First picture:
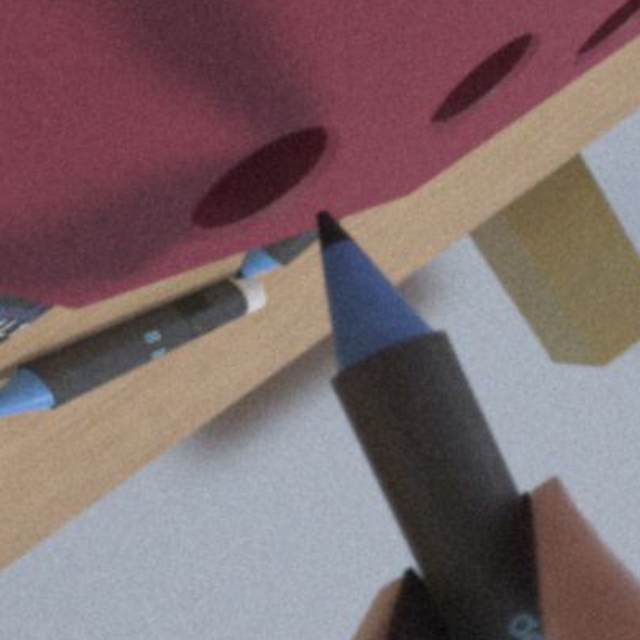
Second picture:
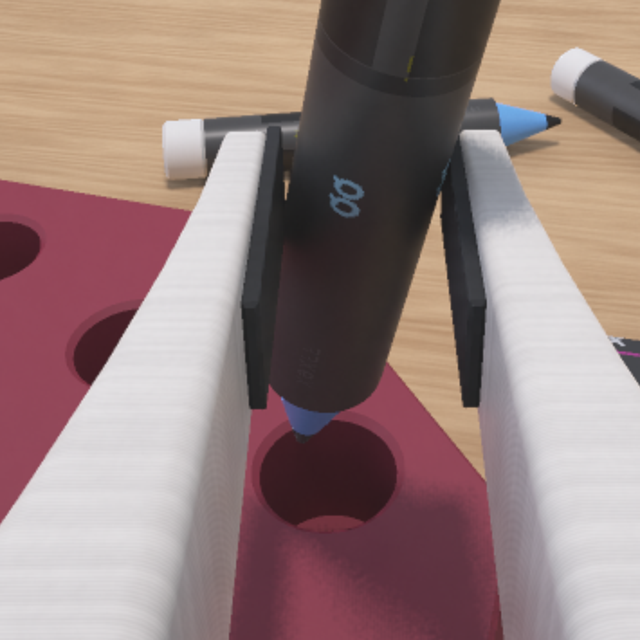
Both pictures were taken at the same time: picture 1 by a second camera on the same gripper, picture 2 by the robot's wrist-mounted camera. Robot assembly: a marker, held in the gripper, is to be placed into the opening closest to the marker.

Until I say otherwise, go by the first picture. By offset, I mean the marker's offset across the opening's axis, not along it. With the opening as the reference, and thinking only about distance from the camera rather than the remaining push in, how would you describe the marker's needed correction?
Further from the camera

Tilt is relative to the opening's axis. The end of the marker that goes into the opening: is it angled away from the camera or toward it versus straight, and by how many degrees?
Away from the camera, 10°

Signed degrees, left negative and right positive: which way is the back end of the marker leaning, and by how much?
-12°

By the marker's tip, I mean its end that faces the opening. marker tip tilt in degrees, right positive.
12

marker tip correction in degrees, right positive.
-12

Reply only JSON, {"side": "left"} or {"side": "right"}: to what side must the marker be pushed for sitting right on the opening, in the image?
{"side": "left"}

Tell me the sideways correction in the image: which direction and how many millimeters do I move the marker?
Left, 3.6 mm
